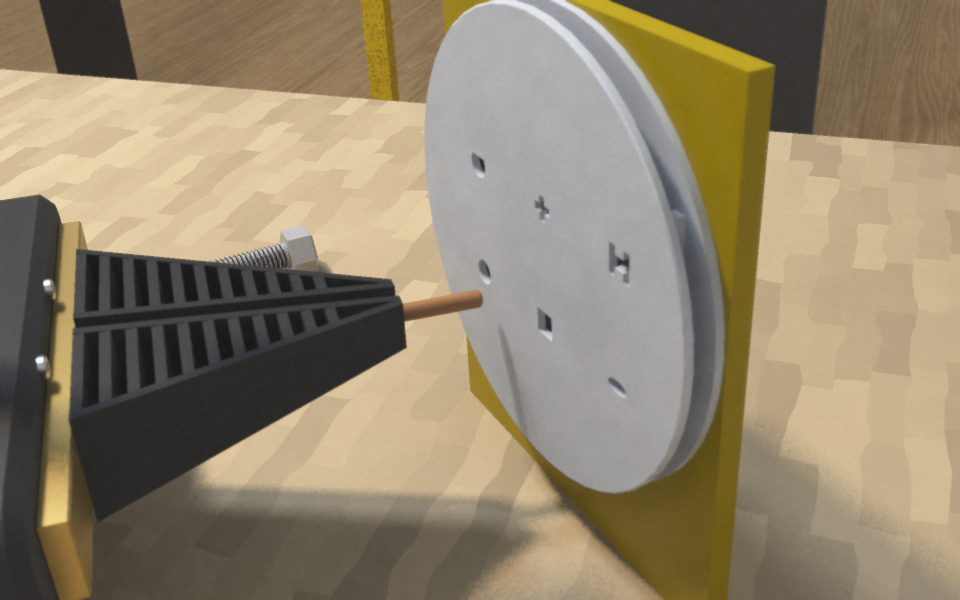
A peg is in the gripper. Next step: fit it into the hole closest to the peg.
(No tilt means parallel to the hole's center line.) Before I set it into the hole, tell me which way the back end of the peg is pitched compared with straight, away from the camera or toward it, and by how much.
Away from the camera by 9°
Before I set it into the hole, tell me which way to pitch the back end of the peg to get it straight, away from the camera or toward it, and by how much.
Toward the camera by 9°
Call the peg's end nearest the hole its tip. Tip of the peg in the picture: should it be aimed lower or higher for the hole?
higher
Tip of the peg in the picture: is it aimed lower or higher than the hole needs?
lower
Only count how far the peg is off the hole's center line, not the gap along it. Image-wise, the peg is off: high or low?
Low
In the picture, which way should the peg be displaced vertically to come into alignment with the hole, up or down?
Up
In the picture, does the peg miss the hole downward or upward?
It misses downward in the picture.
